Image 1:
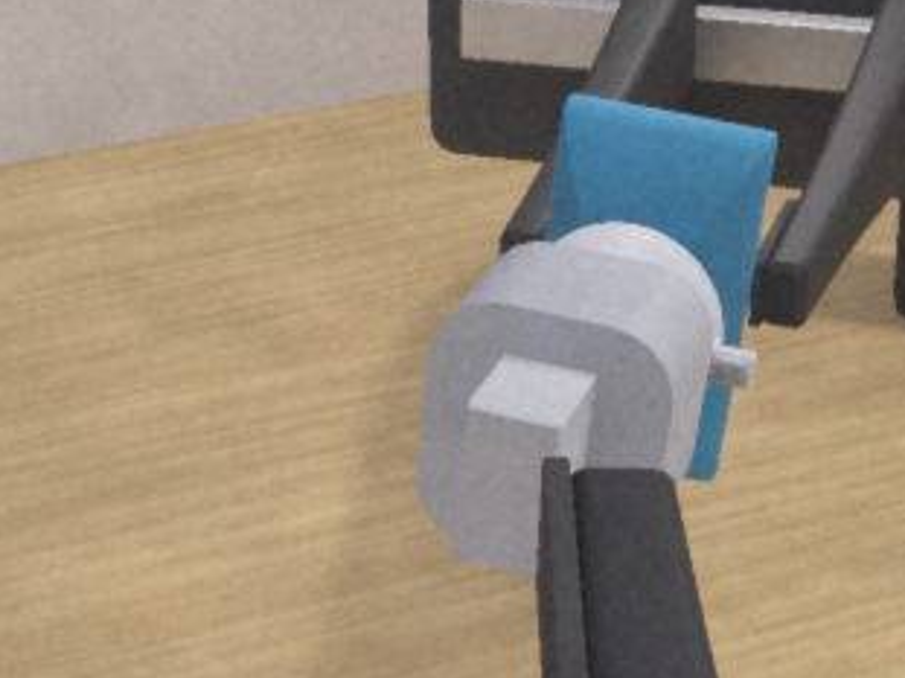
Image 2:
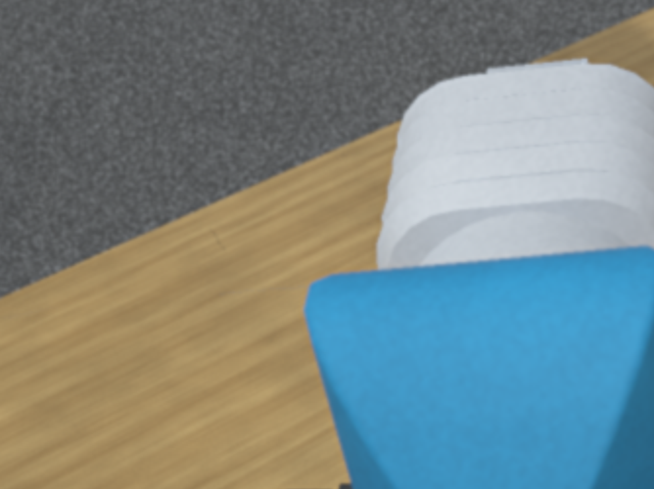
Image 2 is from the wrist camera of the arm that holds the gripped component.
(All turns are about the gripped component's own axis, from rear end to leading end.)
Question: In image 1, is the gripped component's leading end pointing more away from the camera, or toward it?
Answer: toward

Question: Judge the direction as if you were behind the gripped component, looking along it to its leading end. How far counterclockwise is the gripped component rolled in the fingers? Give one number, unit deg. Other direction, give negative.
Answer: 6
